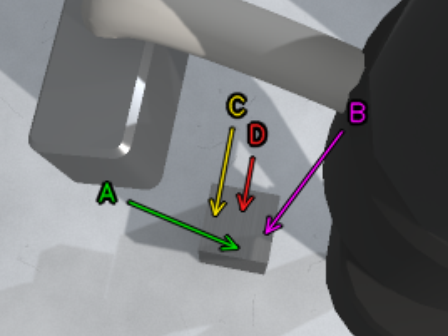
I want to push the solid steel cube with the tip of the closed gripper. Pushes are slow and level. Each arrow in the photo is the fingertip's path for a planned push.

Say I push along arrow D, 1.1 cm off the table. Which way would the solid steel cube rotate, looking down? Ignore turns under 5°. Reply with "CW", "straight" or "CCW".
straight
